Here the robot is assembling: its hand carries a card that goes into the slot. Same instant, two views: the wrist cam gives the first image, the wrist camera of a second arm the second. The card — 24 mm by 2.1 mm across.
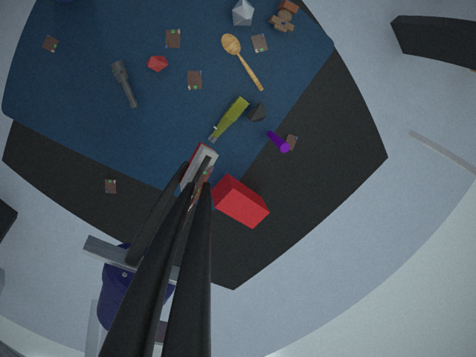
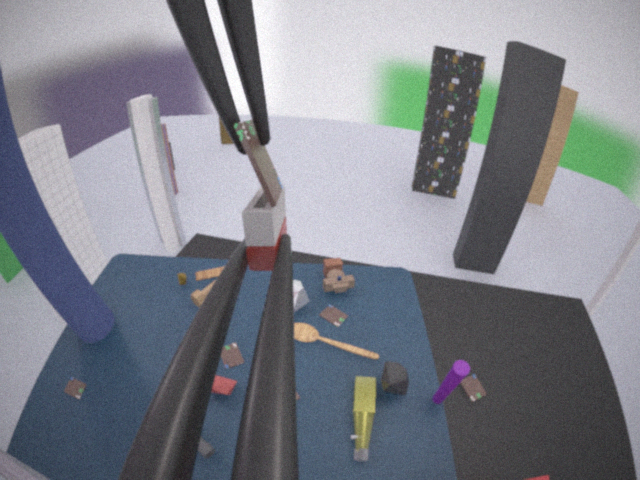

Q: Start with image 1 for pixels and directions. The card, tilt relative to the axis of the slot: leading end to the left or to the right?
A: right

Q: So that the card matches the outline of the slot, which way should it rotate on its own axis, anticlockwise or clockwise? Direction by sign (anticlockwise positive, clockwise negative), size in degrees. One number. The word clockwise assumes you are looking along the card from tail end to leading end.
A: -2

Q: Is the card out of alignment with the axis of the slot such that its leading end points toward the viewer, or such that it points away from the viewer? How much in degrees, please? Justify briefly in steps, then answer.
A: Leading end at (204, 182)
30 mm back along its center line: (195, 192)
If it were straight, that would be at (213, 200)
The difference has a component of 13.1 px toward the viewer
At about 1.67 px/mm, that's 13.1 / 1.67 = 7.8 mm
Its tail end leans asin(7.8 / 30) = 15° that way, so its leading end points away from the viewer
Answer: away, 15°

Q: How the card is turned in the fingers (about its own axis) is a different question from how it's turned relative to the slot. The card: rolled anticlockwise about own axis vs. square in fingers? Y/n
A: no

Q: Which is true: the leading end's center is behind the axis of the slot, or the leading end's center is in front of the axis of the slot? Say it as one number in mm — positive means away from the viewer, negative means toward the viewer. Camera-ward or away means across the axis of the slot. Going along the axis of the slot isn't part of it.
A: 6.5

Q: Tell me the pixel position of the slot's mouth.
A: (199, 173)

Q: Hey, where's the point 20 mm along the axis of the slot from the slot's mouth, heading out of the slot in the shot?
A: (203, 184)

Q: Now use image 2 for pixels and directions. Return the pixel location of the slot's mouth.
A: (265, 196)

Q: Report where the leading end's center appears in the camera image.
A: (277, 196)

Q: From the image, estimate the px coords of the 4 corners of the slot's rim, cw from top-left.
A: (266, 188), (276, 187), (264, 207), (252, 208)

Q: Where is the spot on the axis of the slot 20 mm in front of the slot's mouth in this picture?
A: (262, 148)

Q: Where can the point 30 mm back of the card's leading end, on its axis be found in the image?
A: (246, 126)

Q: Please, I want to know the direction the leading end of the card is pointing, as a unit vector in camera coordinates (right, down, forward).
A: [0.35, 0.83, 0.44]

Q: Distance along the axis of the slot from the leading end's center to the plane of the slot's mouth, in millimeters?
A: 1.1 mm

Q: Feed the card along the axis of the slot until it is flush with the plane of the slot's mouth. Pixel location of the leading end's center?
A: (278, 199)

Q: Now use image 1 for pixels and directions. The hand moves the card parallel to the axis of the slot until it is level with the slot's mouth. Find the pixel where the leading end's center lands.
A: (204, 181)
